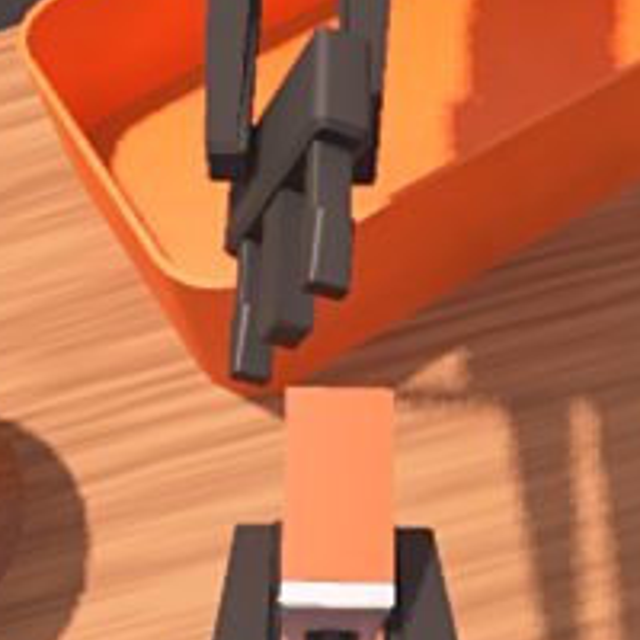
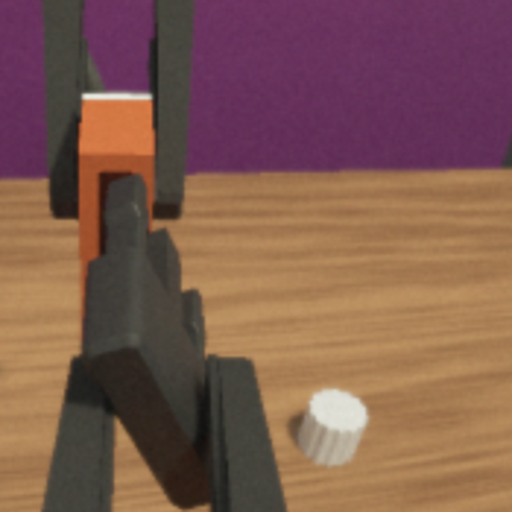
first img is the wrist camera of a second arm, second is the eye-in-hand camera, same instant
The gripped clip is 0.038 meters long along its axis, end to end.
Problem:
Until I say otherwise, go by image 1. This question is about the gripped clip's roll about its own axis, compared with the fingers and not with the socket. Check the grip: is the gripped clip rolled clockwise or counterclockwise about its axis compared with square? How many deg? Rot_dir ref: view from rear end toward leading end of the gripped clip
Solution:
Counterclockwise, 23 degrees

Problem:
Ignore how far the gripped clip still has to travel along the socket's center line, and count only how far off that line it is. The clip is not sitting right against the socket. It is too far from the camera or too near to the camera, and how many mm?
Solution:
Too near to the camera, by 7.9 mm.

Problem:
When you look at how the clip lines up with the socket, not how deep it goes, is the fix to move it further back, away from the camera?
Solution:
Yes

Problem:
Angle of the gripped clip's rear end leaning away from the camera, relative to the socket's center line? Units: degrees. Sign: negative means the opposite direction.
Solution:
7

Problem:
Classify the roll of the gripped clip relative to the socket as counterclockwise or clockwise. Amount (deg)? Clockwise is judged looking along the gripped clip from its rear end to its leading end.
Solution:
Counterclockwise, 23 degrees

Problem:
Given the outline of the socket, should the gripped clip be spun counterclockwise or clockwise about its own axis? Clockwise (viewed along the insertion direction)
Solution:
Clockwise

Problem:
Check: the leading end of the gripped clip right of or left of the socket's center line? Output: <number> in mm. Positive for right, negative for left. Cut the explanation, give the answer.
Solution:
-6.3

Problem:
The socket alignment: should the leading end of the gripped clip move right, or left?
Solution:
Right
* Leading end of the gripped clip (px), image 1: (285, 337)
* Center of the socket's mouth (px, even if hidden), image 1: (334, 441)
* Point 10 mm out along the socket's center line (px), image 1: (335, 366)
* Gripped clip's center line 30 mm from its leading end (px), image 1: (294, 146)
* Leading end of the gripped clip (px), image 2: (157, 244)
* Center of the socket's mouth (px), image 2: (115, 252)
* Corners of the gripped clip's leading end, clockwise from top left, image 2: (107, 183), (140, 172), (203, 300), (172, 309)
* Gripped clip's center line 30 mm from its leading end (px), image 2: (159, 388)
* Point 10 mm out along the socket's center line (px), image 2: (114, 286)
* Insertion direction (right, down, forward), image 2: [0.01, -0.54, 0.84]
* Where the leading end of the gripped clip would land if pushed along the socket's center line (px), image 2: (155, 210)
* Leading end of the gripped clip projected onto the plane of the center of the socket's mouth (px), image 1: (282, 418)

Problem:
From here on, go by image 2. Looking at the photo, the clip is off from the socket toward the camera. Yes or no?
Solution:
Yes

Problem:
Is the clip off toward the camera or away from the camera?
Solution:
toward the camera
